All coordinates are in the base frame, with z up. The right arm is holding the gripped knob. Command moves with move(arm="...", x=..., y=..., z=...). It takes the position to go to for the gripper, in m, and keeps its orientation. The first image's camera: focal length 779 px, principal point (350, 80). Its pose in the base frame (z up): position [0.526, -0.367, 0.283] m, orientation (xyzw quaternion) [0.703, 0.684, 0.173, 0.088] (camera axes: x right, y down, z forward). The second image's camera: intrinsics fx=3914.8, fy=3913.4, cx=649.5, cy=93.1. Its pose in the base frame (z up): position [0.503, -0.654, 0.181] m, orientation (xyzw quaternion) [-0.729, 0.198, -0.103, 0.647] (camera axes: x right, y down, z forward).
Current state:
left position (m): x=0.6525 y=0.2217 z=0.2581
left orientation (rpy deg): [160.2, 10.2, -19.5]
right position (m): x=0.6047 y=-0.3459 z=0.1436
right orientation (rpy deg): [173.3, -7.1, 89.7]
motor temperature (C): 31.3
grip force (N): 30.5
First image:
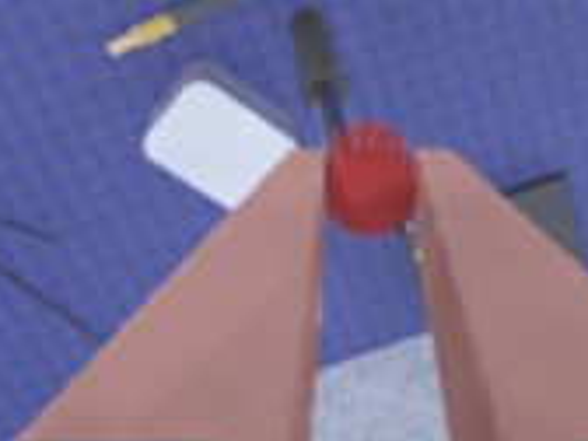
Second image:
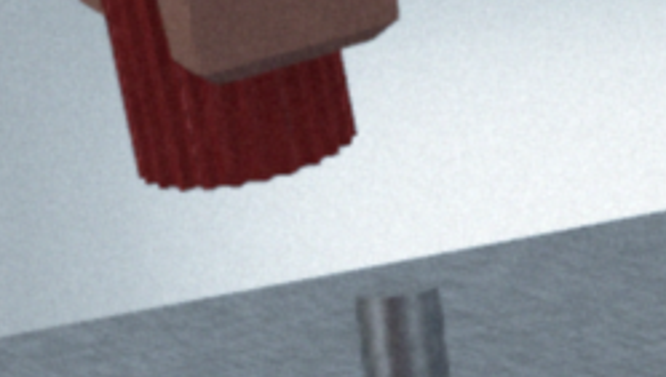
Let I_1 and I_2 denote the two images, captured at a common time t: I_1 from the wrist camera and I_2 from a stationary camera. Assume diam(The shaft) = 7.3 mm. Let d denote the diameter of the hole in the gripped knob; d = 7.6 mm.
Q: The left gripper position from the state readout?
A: x=0.6525 y=0.2217 z=0.2581
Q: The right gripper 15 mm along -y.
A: move(arm="right", x=0.6047, y=-0.3609, z=0.1436)
